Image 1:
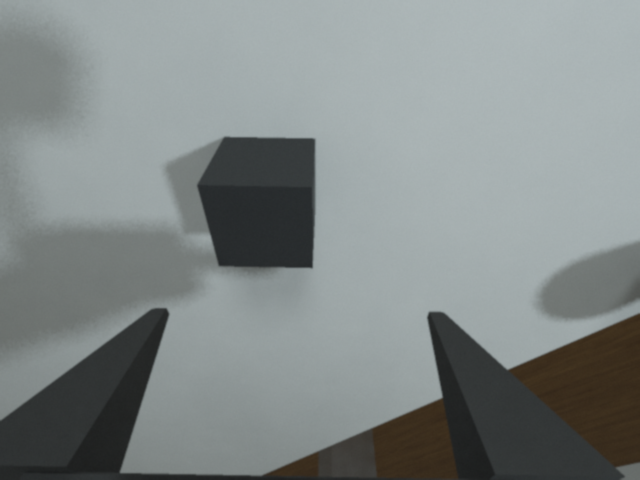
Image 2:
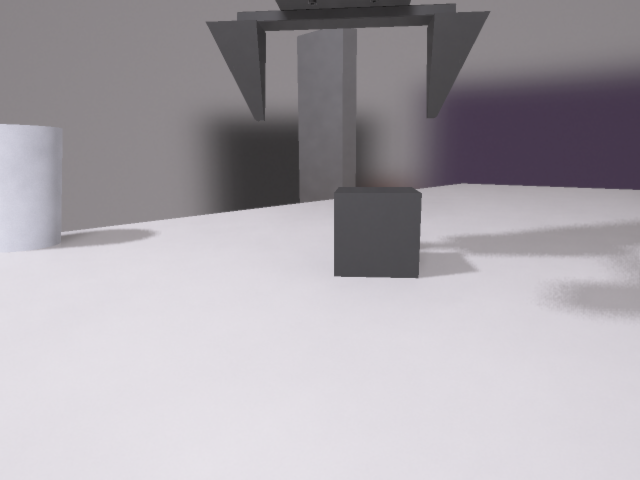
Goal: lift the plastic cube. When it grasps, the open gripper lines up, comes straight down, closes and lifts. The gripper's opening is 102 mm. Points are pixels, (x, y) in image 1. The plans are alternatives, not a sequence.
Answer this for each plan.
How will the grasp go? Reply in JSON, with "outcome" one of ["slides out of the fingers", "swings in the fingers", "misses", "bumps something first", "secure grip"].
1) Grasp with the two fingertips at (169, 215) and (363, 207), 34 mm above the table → {"outcome": "secure grip"}
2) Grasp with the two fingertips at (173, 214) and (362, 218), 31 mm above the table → {"outcome": "secure grip"}
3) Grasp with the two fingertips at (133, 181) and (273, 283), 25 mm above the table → {"outcome": "misses"}
